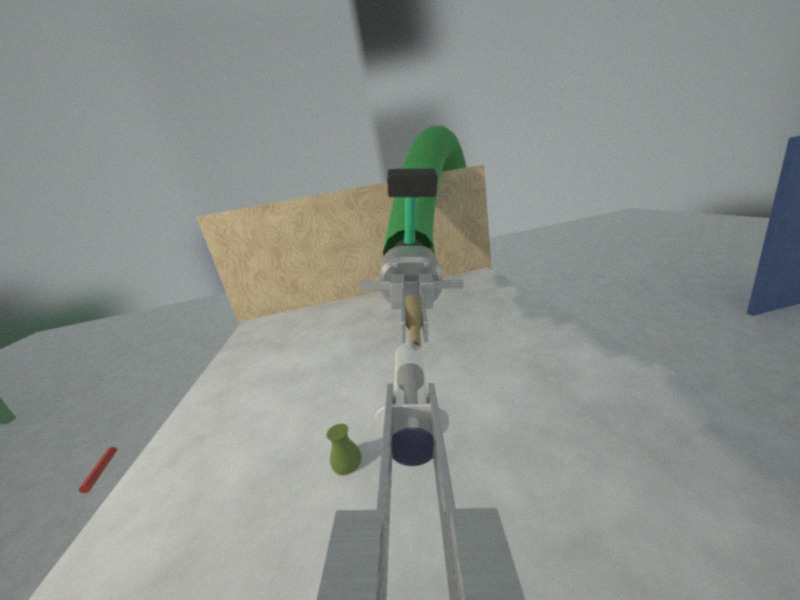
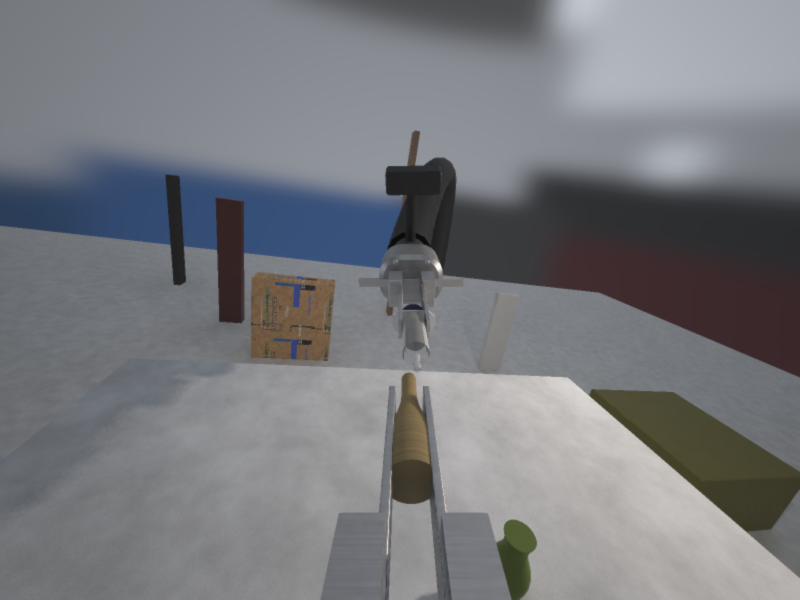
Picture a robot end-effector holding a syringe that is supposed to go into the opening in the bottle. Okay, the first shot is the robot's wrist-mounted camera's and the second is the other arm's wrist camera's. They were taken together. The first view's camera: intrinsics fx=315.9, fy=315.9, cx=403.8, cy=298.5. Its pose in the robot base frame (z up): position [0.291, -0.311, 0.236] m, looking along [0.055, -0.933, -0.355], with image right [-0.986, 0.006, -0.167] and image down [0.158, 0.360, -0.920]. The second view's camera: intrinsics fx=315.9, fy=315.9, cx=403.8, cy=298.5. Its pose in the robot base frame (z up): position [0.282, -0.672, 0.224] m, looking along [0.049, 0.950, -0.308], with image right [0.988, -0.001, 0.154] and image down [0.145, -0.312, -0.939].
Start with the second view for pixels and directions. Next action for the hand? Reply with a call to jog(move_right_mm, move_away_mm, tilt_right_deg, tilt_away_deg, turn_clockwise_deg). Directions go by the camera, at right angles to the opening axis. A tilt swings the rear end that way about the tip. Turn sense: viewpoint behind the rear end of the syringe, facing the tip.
jog(-5.3, 5.4, 0, 0, 0)
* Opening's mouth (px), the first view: x=415, y=345
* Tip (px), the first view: x=408, y=339
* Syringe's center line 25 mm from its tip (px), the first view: x=409, y=359
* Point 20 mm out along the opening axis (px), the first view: x=416, y=361
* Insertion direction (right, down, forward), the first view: [0.00, -0.38, 0.92]
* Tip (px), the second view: x=417, y=369
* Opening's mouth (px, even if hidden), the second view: x=408, y=378
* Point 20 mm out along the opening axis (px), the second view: x=408, y=362
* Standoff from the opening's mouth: 0.8 mm
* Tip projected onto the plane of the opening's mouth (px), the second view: x=417, y=370
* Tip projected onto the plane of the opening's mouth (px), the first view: x=408, y=338
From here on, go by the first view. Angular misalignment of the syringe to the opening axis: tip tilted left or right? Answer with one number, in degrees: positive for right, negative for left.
0
